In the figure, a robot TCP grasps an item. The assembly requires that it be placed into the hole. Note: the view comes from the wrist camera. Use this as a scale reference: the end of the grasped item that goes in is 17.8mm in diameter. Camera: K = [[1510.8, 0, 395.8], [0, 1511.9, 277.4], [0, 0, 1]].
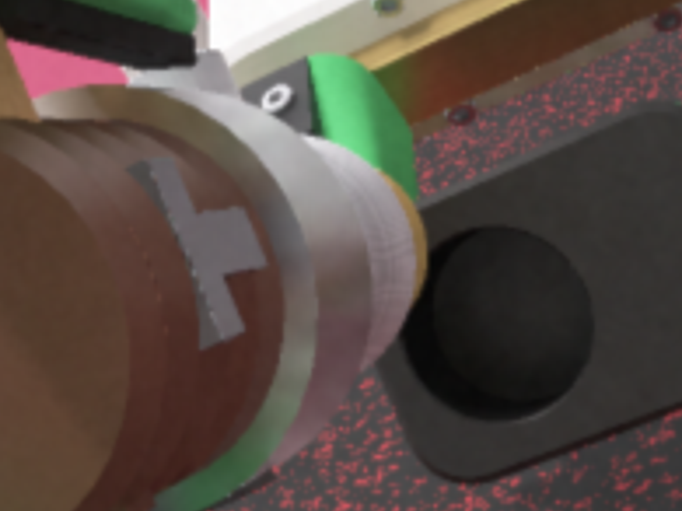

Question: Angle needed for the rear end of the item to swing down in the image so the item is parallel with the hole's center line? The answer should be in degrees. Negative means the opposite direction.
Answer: 0
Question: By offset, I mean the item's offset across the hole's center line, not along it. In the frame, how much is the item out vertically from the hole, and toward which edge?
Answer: 12.4 mm, toward the top edge
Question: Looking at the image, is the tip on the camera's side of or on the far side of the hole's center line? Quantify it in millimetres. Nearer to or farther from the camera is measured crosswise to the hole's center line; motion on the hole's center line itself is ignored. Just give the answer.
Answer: Far side, 8.3 mm
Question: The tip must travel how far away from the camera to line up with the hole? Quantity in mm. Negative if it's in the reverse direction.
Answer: -8.3
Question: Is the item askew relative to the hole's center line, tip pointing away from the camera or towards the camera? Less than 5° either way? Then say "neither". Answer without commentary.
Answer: neither
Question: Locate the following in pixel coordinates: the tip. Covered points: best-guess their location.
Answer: [340, 251]
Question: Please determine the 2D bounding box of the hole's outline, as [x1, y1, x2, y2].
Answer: [400, 229, 591, 422]
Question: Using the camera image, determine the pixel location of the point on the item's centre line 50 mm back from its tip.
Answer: [103, 309]
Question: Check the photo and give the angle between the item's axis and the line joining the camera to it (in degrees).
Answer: 18°
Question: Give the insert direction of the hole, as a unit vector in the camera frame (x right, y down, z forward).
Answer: [0.27, -0.09, 0.96]
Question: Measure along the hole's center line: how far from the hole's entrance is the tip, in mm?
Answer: Hard to tell when looking along the axis: probably 8 to 25 mm. A side view would settle it.
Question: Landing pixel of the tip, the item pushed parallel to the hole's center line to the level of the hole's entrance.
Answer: [381, 241]
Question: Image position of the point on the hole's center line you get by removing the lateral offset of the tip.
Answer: [463, 344]
